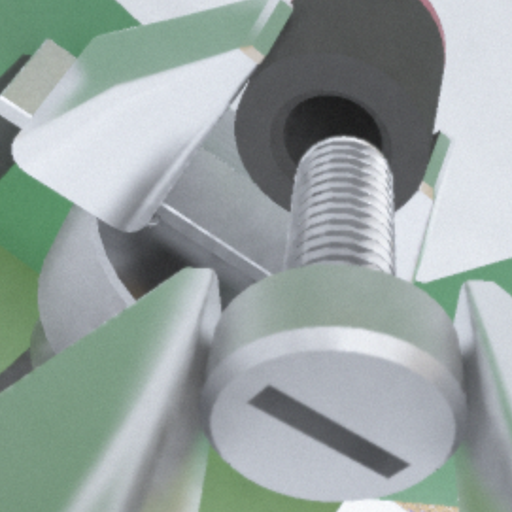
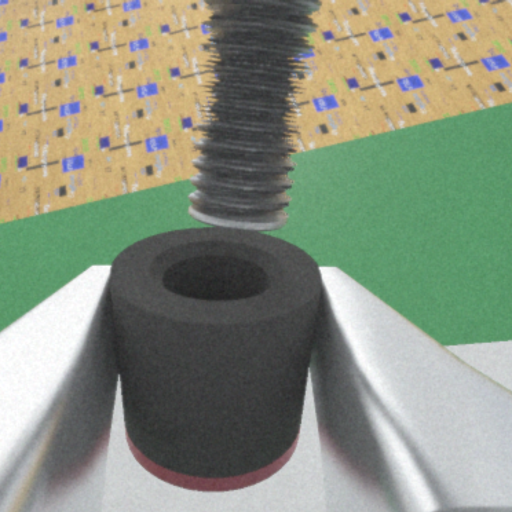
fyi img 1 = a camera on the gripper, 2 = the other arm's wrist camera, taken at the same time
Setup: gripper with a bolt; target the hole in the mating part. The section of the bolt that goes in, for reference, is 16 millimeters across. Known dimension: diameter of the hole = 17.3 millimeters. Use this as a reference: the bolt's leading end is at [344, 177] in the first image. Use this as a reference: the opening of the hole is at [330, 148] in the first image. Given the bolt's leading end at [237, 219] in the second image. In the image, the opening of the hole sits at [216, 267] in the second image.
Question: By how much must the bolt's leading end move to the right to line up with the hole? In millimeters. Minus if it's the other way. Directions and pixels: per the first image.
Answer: -4

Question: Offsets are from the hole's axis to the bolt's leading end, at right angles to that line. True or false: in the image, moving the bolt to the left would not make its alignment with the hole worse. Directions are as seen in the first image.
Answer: True

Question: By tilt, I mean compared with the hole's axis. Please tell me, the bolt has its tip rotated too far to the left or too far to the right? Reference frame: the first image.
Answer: Too far to the left.

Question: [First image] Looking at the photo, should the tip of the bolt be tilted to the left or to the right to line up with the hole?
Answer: To the right.

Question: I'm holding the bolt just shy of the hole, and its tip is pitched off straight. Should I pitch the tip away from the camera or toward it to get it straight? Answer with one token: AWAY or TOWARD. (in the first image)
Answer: TOWARD

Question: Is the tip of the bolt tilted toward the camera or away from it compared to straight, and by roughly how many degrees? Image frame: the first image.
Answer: Away from the camera, 6.1°
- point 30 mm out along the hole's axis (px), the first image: [291, 267]
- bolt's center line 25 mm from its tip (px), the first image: [339, 276]
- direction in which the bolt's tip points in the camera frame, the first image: [0.02, -0.72, 0.70]
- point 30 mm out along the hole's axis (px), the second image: [221, 57]
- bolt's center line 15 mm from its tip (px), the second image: [249, 115]
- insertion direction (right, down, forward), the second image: [-0.03, 0.84, 0.54]
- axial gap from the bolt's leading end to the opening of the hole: 7 mm
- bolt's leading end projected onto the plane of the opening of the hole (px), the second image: [235, 262]
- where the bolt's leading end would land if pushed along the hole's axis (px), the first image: [351, 151]
